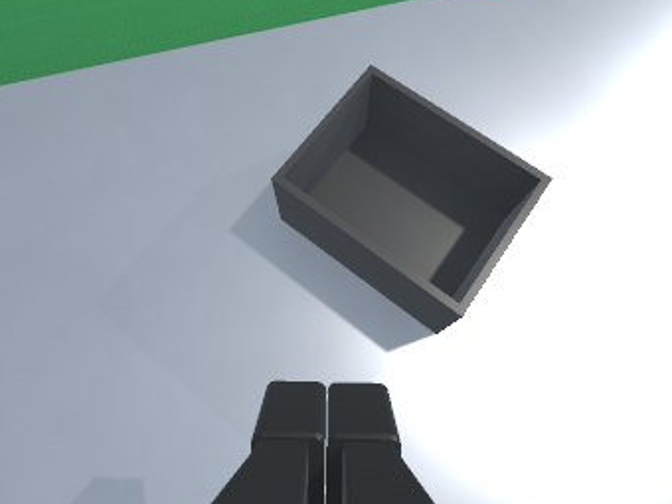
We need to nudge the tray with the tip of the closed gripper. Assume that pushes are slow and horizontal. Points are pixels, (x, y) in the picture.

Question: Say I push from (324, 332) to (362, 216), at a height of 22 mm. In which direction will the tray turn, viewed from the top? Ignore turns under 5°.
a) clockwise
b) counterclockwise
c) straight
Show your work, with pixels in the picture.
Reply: In the picture, it goes mostly up.
The center of mass is at (402, 204).
The push's line passes left of the center of mass.
Pushing up, left of the center of mass, turns it clockwise.
Answer: a
